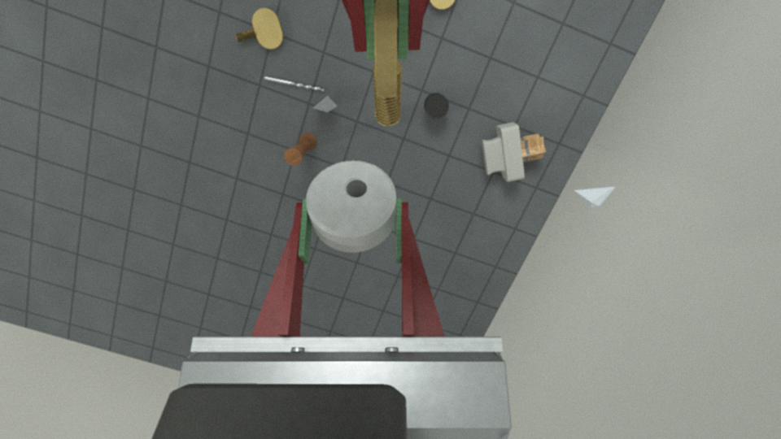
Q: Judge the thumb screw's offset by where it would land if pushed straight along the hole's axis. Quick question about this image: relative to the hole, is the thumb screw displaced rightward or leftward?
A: It's displaced rightward.
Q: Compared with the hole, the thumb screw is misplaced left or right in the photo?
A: Right
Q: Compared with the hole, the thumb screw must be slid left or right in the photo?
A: Left
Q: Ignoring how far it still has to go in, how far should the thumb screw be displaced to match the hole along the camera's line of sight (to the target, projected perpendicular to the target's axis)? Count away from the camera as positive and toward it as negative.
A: +6.5 mm
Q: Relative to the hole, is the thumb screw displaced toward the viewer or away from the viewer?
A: Toward the viewer
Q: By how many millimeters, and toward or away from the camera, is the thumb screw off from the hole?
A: 6.5 mm toward the camera.
